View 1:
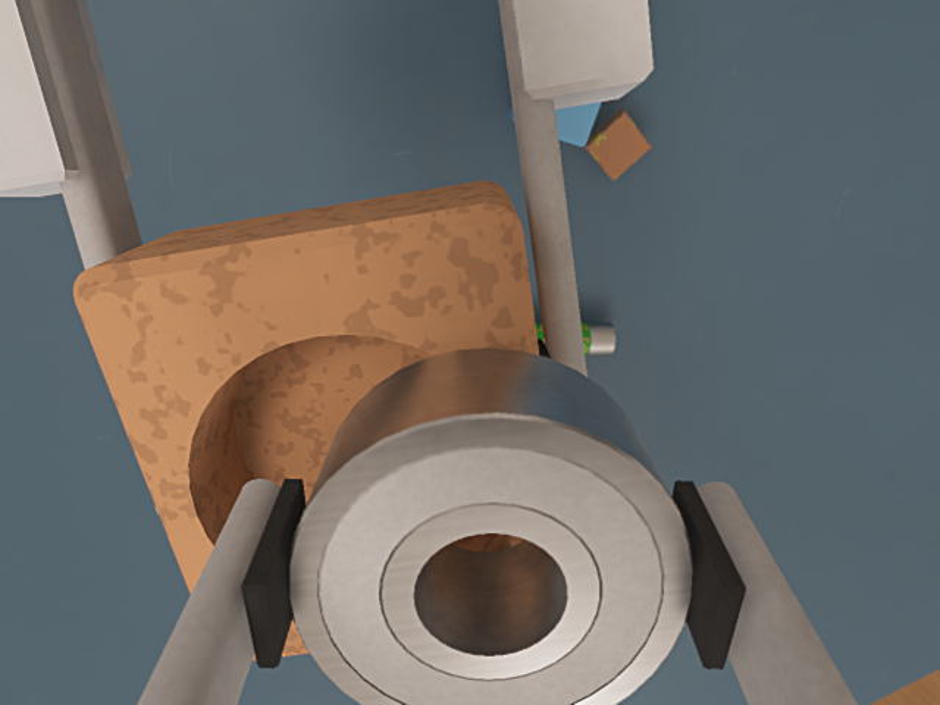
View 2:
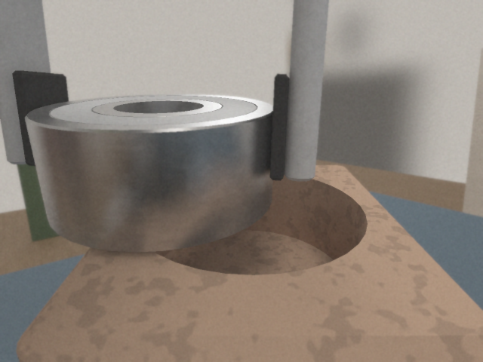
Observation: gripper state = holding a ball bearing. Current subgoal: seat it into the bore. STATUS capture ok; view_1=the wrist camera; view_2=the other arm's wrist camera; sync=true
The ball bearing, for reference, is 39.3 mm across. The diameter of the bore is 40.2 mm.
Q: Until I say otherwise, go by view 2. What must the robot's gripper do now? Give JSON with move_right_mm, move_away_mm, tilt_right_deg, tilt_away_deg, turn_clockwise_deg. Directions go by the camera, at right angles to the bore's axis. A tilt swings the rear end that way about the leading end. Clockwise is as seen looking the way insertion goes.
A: {"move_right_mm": 14.8, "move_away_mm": -4.8, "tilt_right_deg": 0, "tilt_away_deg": 0, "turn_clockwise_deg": 0}
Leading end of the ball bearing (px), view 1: [486, 500]
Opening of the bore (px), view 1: [356, 491]
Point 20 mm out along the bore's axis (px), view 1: [322, 613]
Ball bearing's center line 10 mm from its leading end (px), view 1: [488, 555]
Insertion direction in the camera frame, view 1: [-0.01, -0.36, 0.93]
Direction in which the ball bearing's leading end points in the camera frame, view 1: [-0.01, -0.36, 0.93]
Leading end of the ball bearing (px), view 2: [167, 194]
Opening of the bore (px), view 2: [248, 205]
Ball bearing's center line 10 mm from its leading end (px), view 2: [162, 141]
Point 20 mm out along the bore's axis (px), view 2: [250, 90]
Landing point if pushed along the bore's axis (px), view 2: [167, 198]
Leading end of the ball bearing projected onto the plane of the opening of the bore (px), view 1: [485, 496]
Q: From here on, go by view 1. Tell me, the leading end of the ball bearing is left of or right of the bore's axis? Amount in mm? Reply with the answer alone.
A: 15.5 mm right
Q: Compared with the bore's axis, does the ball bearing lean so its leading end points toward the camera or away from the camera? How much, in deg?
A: 0.0°
